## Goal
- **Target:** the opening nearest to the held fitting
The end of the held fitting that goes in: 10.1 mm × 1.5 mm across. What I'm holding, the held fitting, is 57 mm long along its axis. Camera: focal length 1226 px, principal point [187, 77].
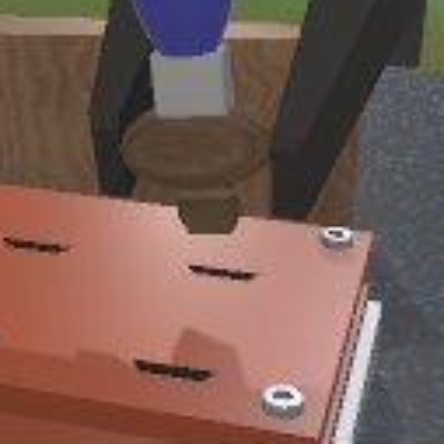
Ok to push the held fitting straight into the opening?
No. Tilt the held fitting's rear end 8 degrees right and 2 degrees towards the camera, pivoting on its tip. Shift the held fitting 2.2 mm right and 1.2 mm towards the camera. Then push it straight in.
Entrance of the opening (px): [221, 273]
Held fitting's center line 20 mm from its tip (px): [195, 113]
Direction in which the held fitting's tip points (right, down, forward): [0.11, 0.96, 0.27]
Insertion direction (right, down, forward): [-0.03, 0.95, 0.31]
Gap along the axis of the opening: 6.3 mm
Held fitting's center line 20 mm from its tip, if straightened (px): [214, 114]
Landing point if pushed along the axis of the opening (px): [208, 269]
